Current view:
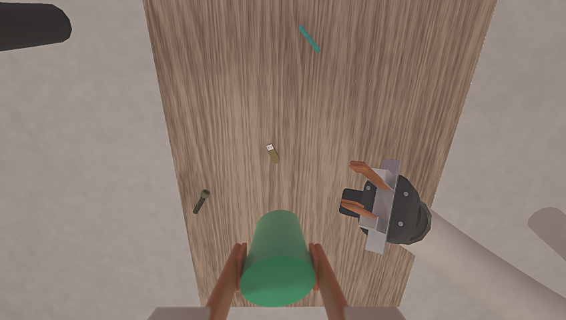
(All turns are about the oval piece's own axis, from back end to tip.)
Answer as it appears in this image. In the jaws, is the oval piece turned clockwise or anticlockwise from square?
anticlockwise
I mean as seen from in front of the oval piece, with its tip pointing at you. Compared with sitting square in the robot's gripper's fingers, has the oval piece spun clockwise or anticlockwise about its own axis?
clockwise
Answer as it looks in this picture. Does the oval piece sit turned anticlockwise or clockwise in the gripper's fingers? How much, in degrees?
anticlockwise, 10°
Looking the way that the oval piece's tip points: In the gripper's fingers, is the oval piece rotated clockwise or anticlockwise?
anticlockwise
